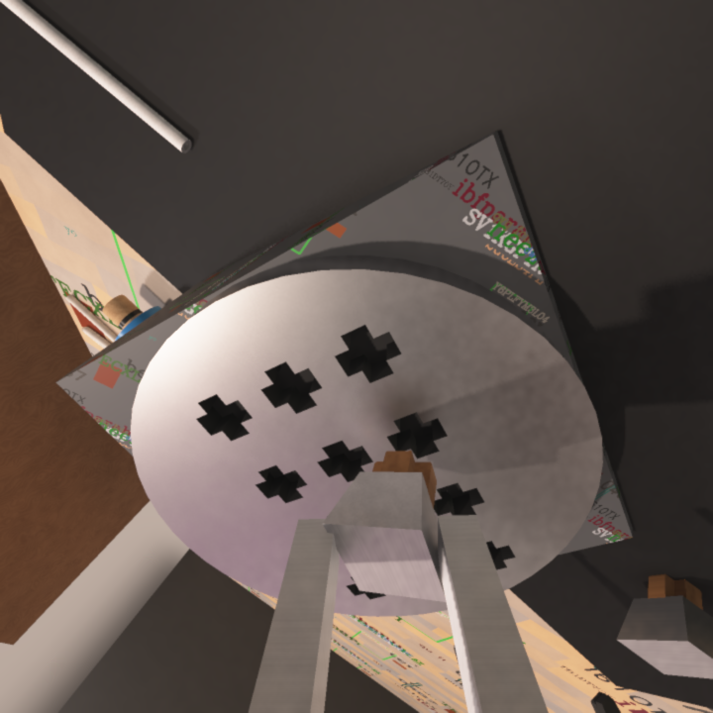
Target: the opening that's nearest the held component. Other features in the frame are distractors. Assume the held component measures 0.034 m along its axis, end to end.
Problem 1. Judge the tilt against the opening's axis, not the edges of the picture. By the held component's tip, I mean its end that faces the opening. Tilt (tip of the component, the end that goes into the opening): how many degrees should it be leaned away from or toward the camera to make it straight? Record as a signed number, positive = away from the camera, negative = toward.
5°
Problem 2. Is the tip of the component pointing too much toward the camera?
Yes
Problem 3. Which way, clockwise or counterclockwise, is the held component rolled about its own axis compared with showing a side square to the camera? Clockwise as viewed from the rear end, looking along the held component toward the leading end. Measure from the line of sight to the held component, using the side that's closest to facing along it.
counterclockwise
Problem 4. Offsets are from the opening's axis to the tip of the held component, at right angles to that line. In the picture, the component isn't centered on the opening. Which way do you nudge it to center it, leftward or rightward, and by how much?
Rightward, 4.6 mm
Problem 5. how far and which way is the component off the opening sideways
4.6 mm left
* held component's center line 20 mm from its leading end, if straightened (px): (407,518)
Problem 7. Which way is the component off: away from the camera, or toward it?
away
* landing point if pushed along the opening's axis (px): (404,444)
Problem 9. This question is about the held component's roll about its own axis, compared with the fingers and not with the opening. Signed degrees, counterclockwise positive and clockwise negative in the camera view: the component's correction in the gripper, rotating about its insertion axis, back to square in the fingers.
-13°
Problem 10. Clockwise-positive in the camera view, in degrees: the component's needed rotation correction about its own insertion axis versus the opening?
-12°
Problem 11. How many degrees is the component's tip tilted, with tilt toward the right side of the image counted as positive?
11°
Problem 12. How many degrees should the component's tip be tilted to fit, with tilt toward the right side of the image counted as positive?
-11°
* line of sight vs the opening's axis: 41°
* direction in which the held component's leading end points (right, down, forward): [0.26, -0.57, 0.78]
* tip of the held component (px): (405,470)
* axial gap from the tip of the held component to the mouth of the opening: 13.1 mm
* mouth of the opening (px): (416,436)
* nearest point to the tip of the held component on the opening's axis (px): (418,461)
